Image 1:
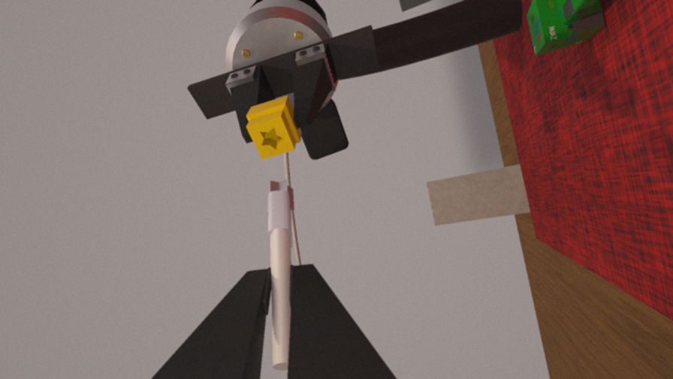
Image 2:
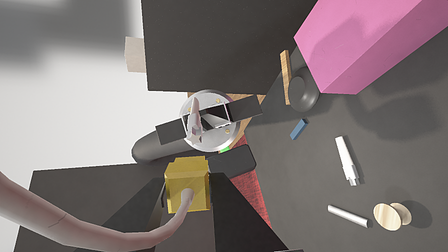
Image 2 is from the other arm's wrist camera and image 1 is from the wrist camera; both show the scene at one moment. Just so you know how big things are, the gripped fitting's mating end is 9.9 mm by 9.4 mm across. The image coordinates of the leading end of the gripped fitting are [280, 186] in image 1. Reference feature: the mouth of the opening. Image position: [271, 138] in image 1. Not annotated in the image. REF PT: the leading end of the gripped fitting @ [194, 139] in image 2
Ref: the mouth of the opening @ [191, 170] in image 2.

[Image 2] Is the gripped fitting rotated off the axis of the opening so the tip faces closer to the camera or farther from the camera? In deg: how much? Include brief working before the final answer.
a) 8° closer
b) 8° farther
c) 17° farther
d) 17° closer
Tip at [194, 139]
50 mm back along its center line: [196, 107]
If it were straight, that would be at [197, 124]
The difference has a component of 16.8 px closer to the camera
At about 1.15 px/mm, that's 16.8 / 1.15 = 14.6 mm
Its back end leans asin(14.6 / 50) = 17° that way, so its tip points farther from the camera
=> c

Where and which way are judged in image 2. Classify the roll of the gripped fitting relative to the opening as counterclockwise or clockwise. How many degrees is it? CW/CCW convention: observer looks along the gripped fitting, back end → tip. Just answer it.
16° clockwise

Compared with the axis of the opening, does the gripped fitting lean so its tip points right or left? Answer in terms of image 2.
right

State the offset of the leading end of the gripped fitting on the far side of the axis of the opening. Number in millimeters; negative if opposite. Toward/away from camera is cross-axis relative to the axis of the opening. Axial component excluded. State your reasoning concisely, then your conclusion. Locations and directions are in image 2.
Image 2: tip at [194, 139], opening at [191, 170]
Image 1: tip at [280, 186], opening at [271, 138]
Let g be the gap along the axis, d the offset away from image 2's camera, and s the offset to the right in image 2
s ≈ -1.2 mm
In image 2 it looks 19.2 mm out along the axis: 0.41 g - 0.91 d - 0.01 s = 19.2
In image 1 it looks 8.6 mm across the axis (right is positive): -0.78 d + 0.62 s = 8.6
Solving: g = 20.2 mm, d = -12.0 mm
=> -12.0
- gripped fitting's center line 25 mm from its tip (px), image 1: [280, 243]
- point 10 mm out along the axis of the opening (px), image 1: [267, 149]
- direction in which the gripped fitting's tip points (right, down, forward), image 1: [-0.13, -0.77, 0.63]
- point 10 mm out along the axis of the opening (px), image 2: [192, 163]
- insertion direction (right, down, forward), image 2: [0.10, 0.20, -0.98]
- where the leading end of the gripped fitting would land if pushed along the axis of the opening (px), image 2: [192, 149]
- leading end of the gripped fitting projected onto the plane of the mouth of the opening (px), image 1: [284, 161]

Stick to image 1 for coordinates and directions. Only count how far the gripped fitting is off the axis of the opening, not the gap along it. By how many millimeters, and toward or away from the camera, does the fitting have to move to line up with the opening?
8.9 mm toward the camera.

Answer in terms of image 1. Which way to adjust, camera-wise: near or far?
Near.
